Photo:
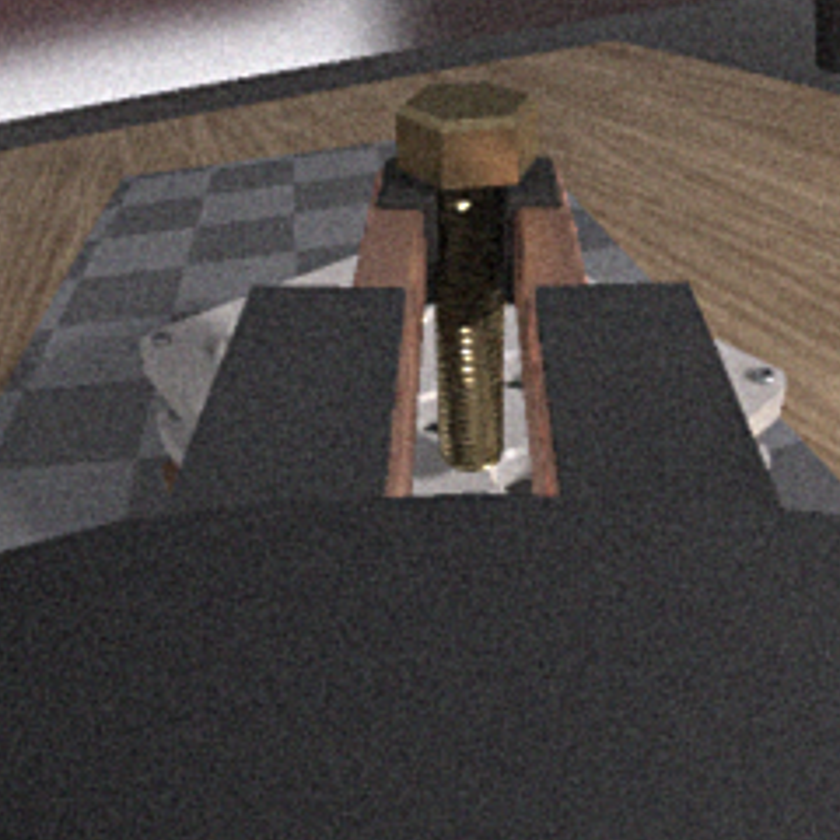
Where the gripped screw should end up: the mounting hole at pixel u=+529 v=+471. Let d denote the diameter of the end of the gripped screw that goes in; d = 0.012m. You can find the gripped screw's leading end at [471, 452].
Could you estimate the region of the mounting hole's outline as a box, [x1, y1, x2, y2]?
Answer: [496, 450, 562, 493]
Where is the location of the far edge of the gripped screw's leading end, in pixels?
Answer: [472, 432]
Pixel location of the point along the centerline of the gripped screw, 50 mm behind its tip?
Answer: [468, 208]
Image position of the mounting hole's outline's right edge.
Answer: [563, 471]
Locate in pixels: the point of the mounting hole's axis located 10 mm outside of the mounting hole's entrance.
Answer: [531, 431]
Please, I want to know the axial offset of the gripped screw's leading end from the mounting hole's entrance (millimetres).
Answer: 6.4 mm
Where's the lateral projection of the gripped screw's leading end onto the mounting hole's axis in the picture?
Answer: [530, 446]
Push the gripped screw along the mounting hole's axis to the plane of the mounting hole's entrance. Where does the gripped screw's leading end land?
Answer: [471, 478]
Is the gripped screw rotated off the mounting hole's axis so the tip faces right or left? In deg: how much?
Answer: 0°
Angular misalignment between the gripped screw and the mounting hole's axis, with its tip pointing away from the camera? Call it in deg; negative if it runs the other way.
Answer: 0
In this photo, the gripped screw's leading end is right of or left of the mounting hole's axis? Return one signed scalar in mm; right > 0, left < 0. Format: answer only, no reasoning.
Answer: -10.8
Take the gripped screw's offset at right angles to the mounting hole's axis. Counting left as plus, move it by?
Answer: -10.8 mm
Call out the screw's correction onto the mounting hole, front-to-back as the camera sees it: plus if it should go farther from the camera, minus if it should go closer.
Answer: +2.0 mm
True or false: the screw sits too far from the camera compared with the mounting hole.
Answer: False
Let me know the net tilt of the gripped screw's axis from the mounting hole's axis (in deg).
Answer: 0°
